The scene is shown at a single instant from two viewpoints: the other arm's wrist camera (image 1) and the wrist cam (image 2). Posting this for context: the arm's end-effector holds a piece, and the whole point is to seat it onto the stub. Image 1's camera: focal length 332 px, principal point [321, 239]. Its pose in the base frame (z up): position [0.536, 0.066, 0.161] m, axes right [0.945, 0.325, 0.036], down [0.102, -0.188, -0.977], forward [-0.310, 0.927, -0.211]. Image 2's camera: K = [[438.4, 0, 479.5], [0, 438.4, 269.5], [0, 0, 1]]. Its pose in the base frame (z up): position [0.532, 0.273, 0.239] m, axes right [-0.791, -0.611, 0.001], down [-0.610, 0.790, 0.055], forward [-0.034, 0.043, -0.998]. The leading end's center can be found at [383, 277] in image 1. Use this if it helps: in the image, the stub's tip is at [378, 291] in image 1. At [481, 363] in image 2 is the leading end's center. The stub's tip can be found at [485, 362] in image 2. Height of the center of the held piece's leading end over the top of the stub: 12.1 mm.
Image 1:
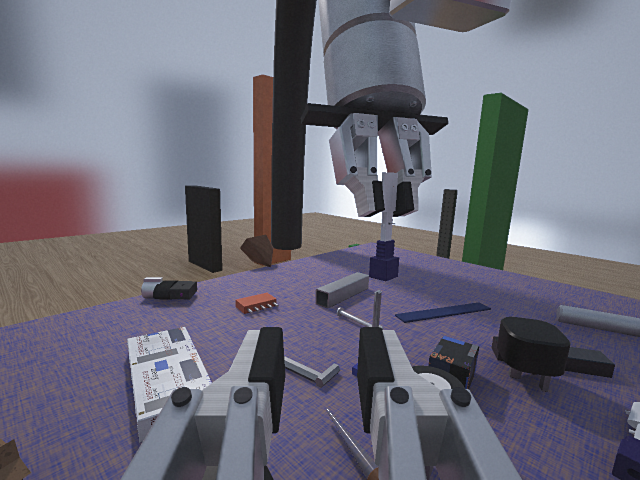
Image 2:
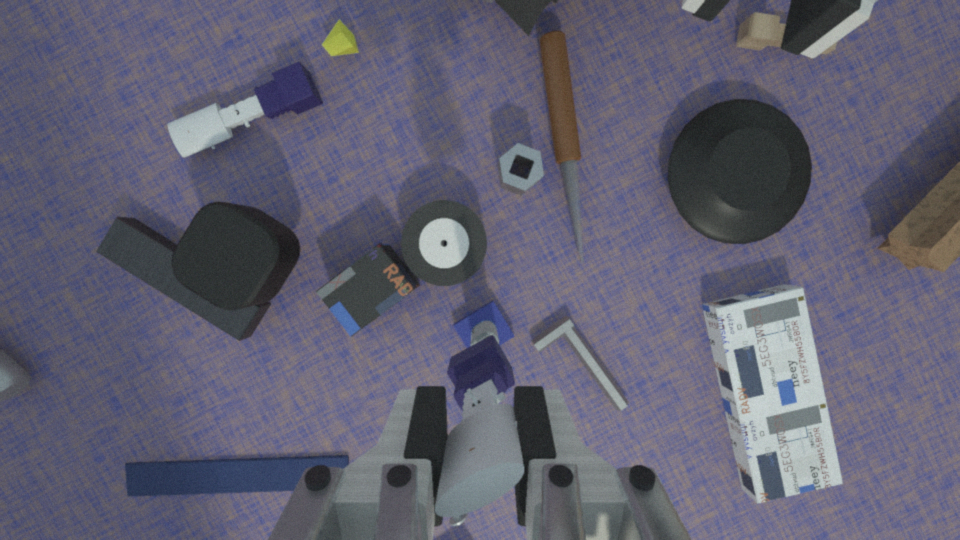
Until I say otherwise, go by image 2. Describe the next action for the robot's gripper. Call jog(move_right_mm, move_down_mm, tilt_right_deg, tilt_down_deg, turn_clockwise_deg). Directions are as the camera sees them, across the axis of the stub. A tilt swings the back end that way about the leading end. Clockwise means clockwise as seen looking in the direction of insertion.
jog(1.7, 3.1, 1, -2, -2)
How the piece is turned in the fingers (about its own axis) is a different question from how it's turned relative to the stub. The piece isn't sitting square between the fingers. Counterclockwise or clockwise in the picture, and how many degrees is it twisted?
Counterclockwise, 29.3°
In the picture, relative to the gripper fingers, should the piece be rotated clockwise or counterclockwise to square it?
It should be rotated clockwise.
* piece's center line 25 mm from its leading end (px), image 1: [385, 244]
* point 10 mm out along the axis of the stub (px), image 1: [379, 278]
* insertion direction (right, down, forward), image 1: [-0.04, 0.98, 0.21]
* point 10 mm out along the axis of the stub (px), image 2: [486, 370]
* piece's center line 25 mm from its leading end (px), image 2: [480, 388]
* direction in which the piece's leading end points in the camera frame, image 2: [0.01, -0.10, 1.00]
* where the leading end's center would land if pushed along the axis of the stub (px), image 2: [481, 355]
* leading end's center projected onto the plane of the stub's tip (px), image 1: [382, 292]
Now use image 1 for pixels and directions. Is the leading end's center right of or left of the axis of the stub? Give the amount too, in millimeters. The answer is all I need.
3.1 mm right
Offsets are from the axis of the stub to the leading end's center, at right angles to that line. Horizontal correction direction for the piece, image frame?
left
